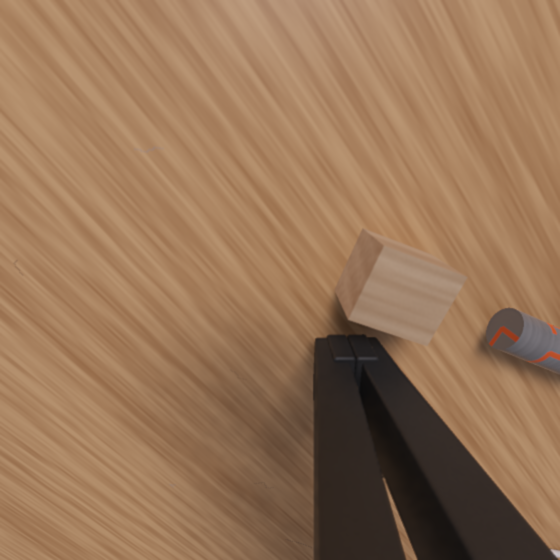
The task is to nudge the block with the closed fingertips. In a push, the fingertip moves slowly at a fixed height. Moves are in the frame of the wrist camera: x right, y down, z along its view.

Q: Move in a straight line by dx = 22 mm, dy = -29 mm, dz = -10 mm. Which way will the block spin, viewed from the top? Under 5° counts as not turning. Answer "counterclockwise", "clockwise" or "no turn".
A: counterclockwise

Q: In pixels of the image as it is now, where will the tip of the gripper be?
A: (411, 286)
